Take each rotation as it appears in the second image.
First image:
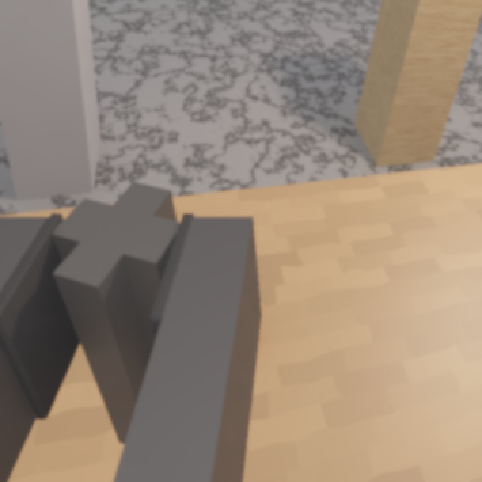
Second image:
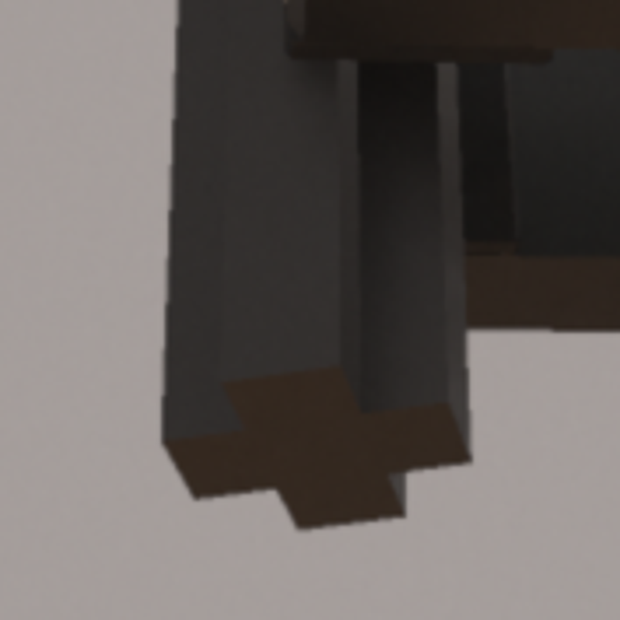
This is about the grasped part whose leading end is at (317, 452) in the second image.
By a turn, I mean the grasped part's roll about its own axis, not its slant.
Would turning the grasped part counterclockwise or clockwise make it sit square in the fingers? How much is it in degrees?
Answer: clockwise, 16°
